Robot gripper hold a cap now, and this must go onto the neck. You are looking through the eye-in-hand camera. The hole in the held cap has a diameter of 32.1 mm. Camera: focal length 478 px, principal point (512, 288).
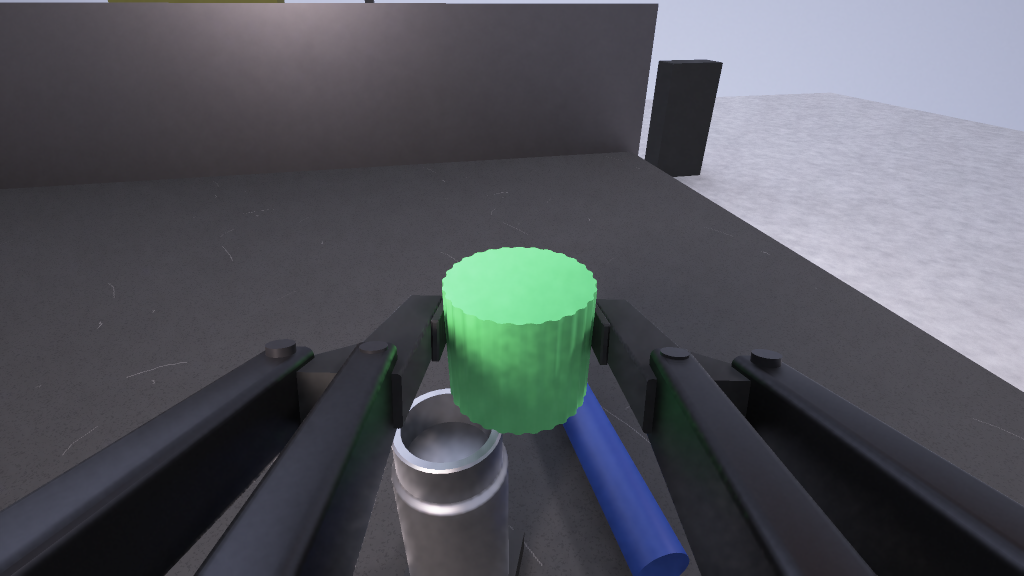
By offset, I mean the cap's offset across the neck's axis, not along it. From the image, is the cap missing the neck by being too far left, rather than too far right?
No

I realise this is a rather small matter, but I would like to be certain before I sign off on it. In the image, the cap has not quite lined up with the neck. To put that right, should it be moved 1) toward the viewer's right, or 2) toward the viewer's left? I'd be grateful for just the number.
2
